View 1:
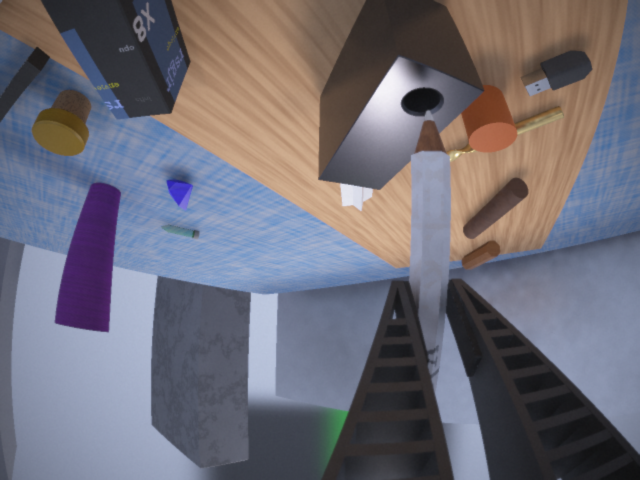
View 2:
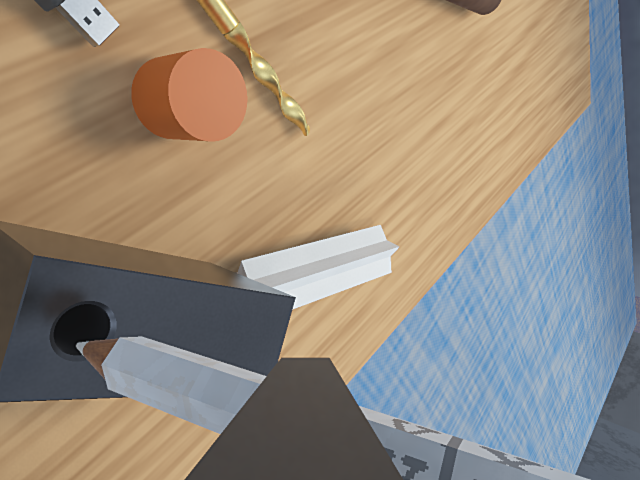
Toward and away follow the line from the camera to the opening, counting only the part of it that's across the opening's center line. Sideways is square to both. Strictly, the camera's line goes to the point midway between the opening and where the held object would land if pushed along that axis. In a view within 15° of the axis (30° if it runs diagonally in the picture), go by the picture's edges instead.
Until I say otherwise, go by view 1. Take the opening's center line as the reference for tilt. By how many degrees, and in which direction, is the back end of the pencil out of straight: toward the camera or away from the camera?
18°, away from the camera

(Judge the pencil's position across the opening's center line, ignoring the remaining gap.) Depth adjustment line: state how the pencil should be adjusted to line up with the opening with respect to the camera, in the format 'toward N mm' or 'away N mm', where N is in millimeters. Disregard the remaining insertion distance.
away 2.7 mm

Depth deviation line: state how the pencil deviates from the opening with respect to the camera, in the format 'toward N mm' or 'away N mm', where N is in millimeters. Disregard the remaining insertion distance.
toward 2.7 mm

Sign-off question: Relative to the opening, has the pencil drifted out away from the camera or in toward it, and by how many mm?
In toward the camera, 2.7 mm

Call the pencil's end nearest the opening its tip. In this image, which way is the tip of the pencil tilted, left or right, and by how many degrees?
Right, 8 degrees

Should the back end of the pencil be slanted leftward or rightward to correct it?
It should be slanted rightward.

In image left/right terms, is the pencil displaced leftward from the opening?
No

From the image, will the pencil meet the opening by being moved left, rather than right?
Yes
